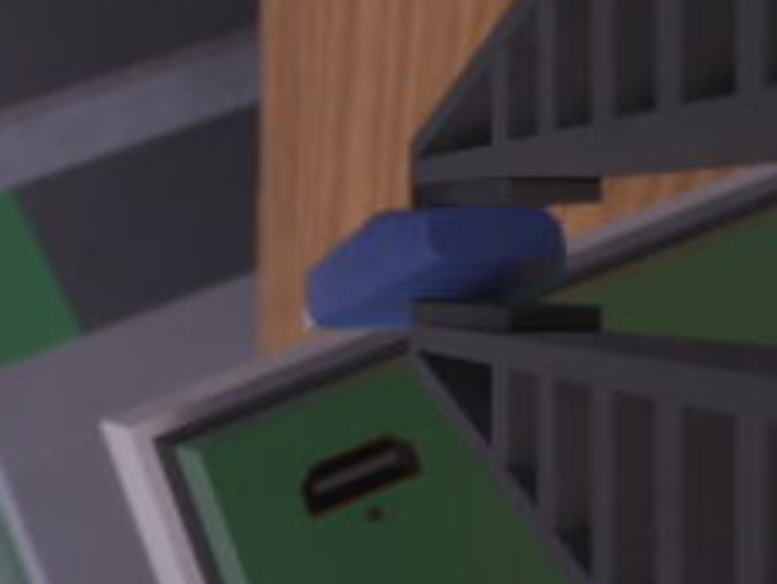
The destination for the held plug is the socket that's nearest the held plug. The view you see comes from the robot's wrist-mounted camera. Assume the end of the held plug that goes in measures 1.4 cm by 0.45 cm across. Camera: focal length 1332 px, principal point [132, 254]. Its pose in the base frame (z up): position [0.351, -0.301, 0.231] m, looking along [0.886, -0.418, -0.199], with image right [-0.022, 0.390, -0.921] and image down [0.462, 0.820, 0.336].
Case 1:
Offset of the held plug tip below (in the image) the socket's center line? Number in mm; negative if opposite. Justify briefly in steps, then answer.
Leading end at [365, 310], socket at [358, 472]
Gap along the axis ≈ 17.3 mm
Pushed straight in, it lands at [315, 316]
Its miss has a component of 153.1 px toward the top of the picture
Scale that way ≈ 8.25 px/mm
Offset = 153.1 / 8.25 = 18.6 mm
So: -18.6
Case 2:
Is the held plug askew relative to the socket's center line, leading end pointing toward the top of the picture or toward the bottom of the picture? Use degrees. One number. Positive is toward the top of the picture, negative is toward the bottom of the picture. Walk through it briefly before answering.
Leading end at [365, 310]
30 mm back along its center line: [464, 249]
If it were straight, that would be at [486, 296]
The difference has a component of 45.9 px toward the top of the picture
At about 11.39 px/mm, that's 45.9 / 11.39 = 4.0 mm
Its tail end leans asin(4.0 / 30) = 8° that way, so its leading end points toward the bottom of the picture
So: -8
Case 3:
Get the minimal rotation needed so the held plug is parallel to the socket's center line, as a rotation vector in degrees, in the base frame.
[0, 0, -9]
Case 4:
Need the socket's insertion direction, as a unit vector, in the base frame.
[0.91, -0.41, 0.00]
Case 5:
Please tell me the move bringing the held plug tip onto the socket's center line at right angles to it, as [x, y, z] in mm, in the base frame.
[8.1, 17.8, 1.7]
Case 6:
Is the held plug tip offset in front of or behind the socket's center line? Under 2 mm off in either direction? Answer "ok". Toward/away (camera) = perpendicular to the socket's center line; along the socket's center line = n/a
in front
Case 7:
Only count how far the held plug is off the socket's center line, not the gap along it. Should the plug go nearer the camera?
No
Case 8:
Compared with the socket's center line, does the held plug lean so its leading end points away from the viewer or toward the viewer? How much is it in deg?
4° away
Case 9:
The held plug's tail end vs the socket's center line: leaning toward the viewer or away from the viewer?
toward
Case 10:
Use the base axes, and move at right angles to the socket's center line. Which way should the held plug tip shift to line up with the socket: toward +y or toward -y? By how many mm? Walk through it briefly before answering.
Move toward the bottom of the picture ≈ 18.6 mm, along [0.38, 0.83, 0.41]
Move away from the viewer ≈ 6.5 mm, along [0.17, 0.38, -0.91]
y: 18.6 × 0.83 + 6.5 × 0.38 = 17.9 mm
So: 17.9 mm +y
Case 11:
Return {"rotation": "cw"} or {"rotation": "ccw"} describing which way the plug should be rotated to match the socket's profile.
{"rotation": "ccw"}
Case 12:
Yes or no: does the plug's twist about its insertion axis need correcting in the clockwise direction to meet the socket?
No
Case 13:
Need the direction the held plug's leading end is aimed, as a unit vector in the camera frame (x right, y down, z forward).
[-0.12, 0.22, 0.97]
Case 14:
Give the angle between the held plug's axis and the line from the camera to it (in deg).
20
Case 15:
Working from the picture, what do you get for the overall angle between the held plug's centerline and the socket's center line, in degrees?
9
